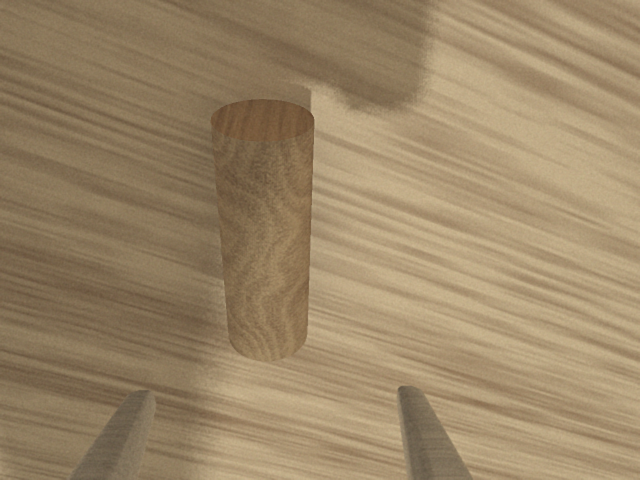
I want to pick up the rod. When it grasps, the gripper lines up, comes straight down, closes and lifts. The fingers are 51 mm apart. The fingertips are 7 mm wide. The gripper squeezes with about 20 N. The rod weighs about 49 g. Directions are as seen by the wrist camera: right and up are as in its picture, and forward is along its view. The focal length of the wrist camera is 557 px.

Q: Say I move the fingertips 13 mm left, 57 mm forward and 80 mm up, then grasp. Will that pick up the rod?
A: No
